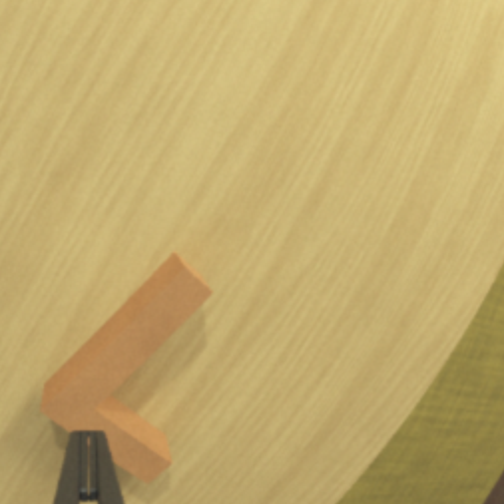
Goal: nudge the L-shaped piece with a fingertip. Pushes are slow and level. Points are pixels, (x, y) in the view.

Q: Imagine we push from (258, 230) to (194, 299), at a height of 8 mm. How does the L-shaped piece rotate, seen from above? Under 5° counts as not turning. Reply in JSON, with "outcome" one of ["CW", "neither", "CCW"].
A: {"outcome": "neither"}
